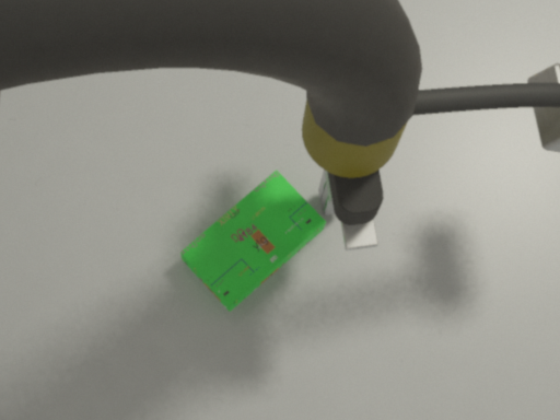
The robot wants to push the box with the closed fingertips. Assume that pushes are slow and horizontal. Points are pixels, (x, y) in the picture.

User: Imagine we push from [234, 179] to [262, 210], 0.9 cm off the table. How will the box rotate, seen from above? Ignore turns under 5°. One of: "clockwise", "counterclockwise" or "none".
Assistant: clockwise
